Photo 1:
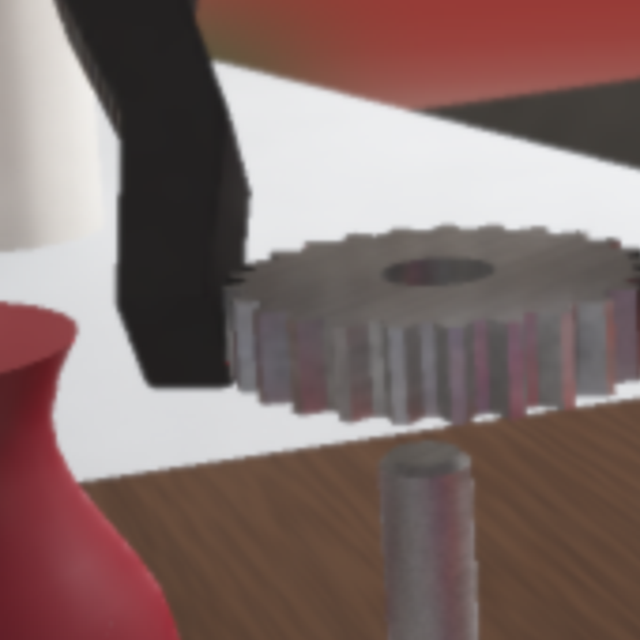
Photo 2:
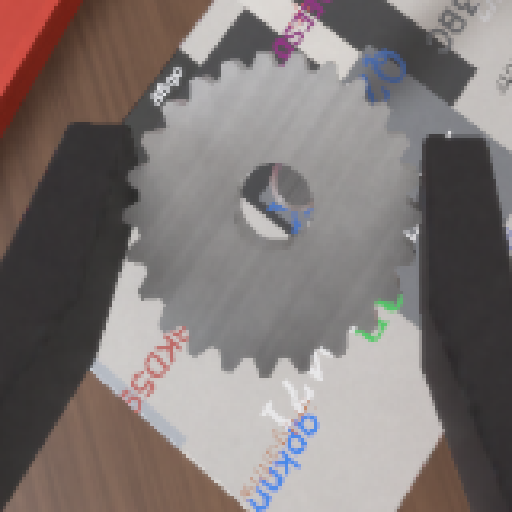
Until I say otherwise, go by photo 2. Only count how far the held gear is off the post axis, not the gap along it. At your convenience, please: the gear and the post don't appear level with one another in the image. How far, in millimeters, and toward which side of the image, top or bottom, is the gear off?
Toward the bottom, 1 mm

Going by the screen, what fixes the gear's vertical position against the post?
Bring it higher

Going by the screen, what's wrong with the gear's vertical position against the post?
It's low

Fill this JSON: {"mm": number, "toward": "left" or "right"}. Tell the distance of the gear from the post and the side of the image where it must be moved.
{"mm": 2, "toward": "right"}
